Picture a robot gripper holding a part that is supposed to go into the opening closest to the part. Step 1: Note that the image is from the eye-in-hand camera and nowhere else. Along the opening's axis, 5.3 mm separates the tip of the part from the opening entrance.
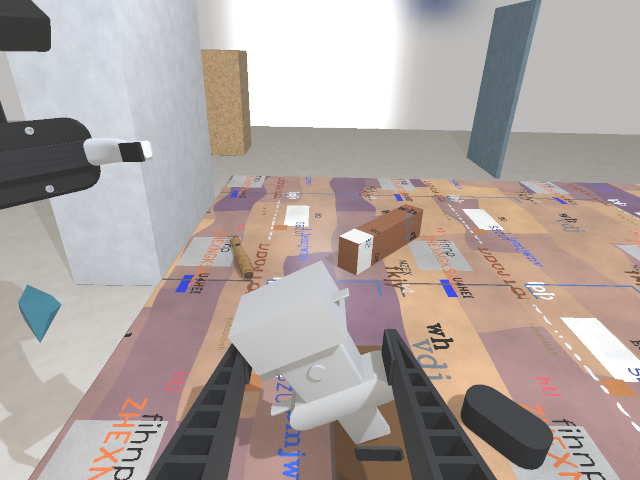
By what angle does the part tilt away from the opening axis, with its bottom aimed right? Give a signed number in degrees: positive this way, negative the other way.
28
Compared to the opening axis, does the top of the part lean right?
No
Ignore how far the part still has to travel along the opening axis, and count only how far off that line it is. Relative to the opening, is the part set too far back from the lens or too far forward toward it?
Too far back from the lens, 3 mm.
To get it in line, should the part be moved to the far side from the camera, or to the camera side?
To the camera side, 3 mm.
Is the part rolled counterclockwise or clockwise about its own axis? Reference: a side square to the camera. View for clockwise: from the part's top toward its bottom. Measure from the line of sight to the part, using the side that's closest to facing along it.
Clockwise
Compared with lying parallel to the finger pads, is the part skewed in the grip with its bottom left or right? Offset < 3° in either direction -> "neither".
Right
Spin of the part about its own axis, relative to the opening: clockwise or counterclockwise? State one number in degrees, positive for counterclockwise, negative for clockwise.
-2
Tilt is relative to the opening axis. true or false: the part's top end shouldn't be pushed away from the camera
false
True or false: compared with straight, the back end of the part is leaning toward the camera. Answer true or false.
true
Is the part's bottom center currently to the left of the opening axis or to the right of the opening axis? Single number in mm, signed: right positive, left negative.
-4
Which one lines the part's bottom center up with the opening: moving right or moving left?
Right
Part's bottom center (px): (372, 436)
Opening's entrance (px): (379, 453)
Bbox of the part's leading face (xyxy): [356, 427, 390, 444]
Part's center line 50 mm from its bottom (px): (317, 355)
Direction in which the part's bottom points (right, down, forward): [0.46, 0.79, 0.39]
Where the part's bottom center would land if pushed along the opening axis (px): (371, 444)
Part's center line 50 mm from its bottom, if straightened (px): (384, 343)
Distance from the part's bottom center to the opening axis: 5 mm
